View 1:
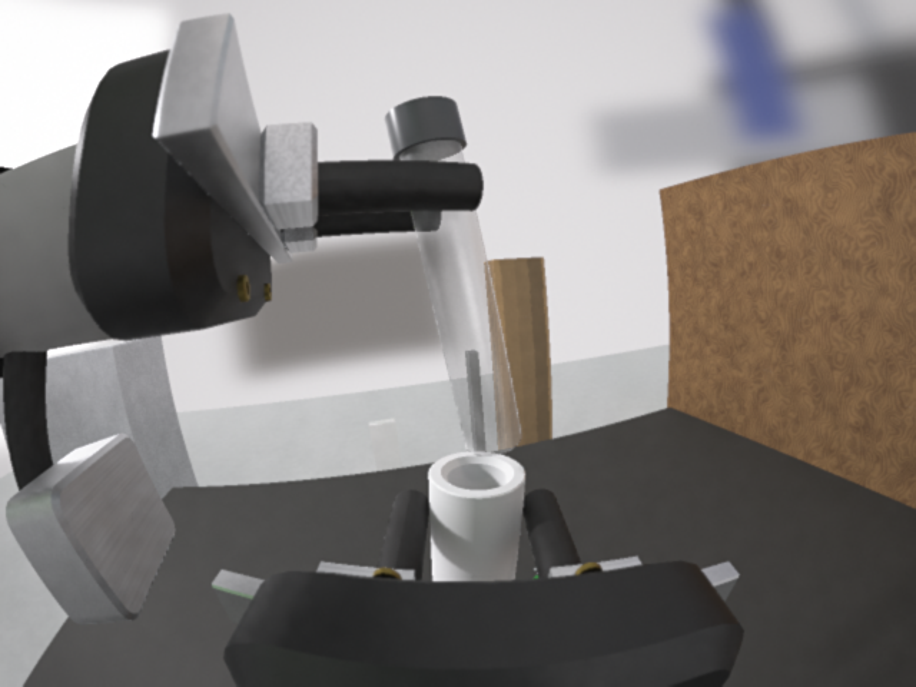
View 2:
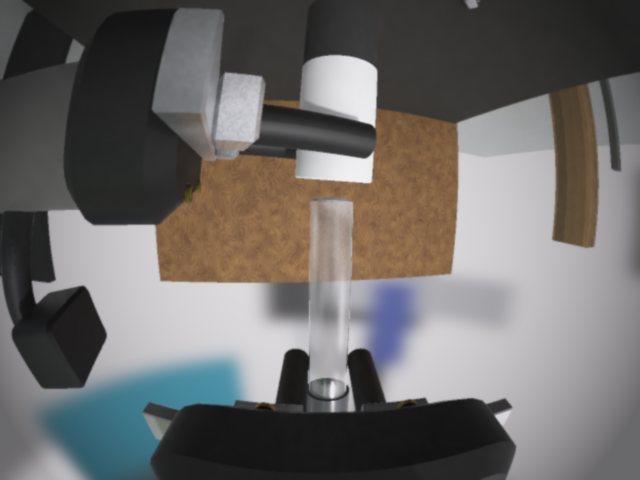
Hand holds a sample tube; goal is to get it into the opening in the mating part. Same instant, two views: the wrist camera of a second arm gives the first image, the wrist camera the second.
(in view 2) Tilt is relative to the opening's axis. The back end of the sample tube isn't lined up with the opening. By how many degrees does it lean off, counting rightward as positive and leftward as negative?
+3°
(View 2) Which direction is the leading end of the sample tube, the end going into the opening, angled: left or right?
left
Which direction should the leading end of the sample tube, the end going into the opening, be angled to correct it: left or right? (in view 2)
right
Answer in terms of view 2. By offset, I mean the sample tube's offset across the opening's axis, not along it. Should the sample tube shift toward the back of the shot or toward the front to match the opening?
Toward the front
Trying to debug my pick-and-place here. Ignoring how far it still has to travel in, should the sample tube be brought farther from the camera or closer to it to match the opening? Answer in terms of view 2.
Closer
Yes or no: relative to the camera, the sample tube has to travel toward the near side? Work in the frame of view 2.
Yes
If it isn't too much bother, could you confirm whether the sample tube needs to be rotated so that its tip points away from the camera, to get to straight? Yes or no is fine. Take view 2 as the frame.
No
